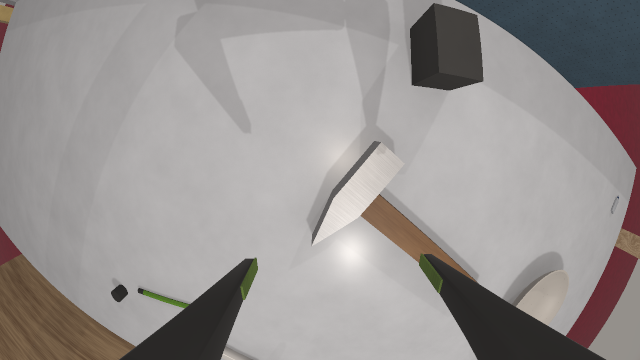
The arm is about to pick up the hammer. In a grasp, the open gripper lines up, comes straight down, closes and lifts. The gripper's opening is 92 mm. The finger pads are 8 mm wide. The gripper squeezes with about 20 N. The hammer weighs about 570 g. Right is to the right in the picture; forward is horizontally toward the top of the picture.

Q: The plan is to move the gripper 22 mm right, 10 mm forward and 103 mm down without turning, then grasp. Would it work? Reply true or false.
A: true
